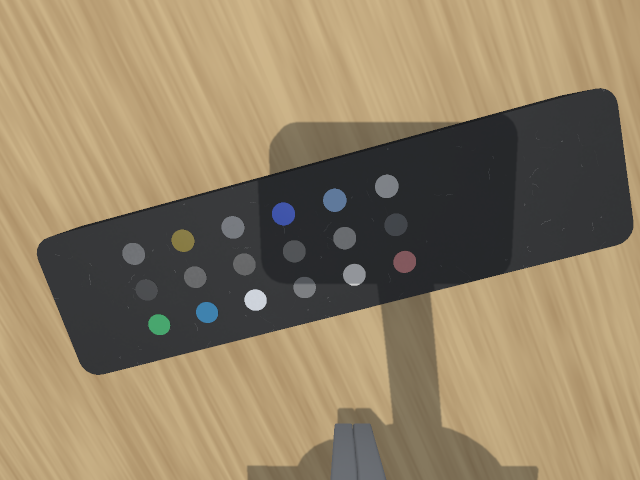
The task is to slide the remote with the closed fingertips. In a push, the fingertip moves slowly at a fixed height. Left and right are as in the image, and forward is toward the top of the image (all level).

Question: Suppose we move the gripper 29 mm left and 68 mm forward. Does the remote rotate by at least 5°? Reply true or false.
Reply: true
